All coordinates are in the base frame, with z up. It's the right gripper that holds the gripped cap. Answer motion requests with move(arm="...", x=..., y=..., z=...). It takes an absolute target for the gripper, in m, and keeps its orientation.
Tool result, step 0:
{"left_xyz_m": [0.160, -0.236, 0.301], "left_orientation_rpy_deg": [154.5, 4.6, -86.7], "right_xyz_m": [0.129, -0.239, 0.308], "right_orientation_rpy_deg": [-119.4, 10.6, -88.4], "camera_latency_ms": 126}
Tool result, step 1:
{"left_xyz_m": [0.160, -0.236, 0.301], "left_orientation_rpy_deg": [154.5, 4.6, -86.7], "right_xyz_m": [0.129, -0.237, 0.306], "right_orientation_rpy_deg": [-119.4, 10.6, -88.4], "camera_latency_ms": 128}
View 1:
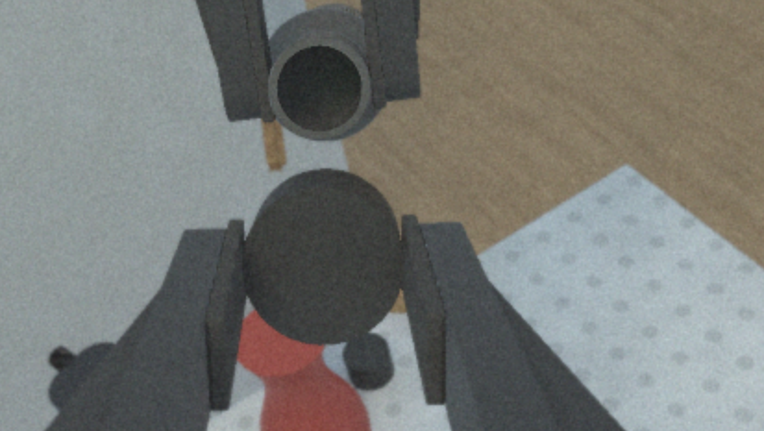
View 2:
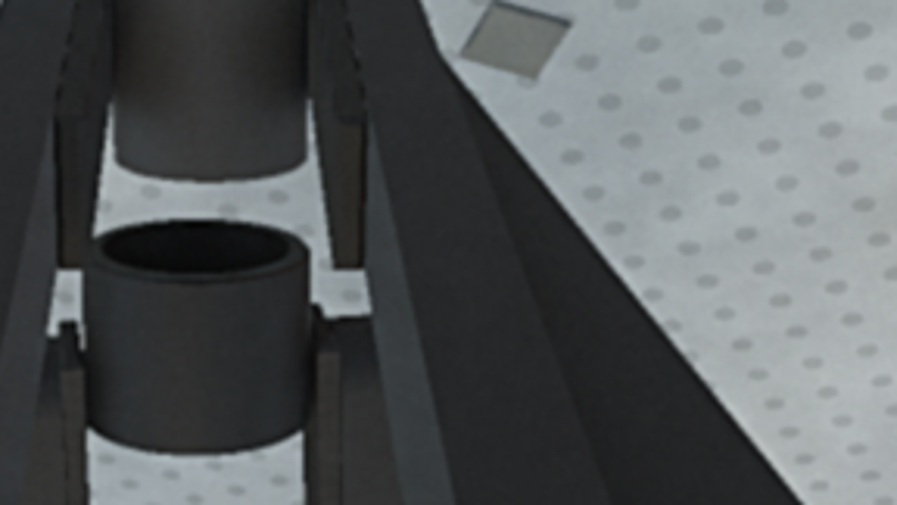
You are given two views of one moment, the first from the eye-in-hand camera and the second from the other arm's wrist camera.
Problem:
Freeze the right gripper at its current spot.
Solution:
move(arm="right", x=0.129, y=-0.237, z=0.306)
